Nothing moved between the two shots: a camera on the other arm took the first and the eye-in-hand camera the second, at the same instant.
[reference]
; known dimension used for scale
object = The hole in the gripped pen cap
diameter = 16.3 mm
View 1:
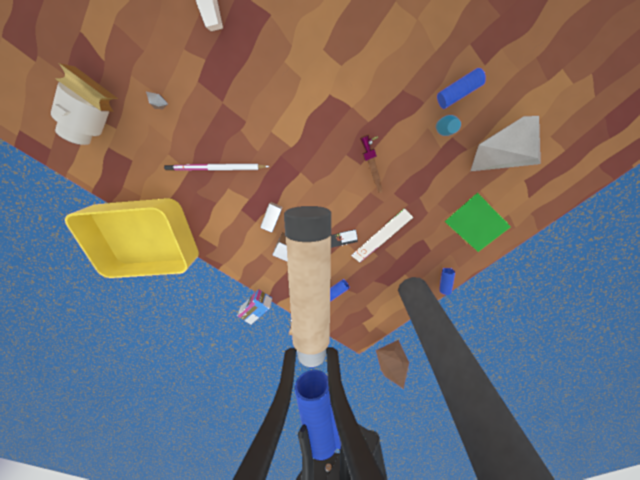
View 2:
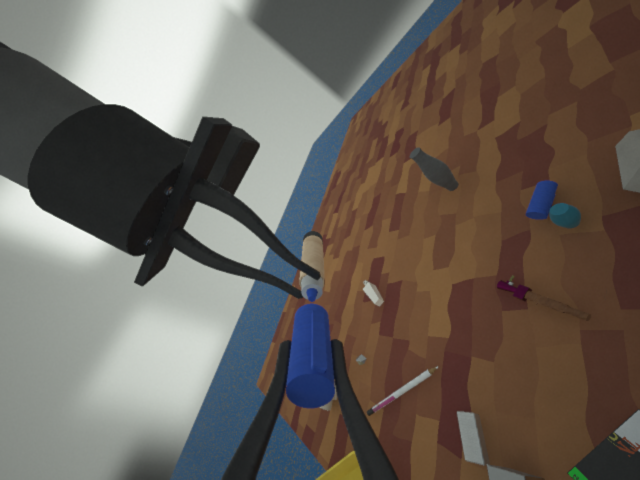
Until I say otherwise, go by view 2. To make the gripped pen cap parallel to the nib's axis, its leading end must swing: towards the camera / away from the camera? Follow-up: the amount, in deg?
towards, 8 degrees
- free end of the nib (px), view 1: [311, 364]
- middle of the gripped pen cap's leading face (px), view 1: [312, 384]
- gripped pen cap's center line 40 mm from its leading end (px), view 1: [321, 435]
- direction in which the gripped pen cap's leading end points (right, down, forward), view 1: [-0.12, -0.95, -0.30]
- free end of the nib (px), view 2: [311, 299]
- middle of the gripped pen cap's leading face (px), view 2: [311, 317]
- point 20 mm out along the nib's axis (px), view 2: [311, 324]
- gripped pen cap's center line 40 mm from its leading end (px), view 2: [310, 383]
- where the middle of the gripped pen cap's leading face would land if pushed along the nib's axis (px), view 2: [311, 299]
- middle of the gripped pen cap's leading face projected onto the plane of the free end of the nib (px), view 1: [311, 364]
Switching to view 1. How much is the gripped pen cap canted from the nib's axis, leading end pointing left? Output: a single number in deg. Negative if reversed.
+6
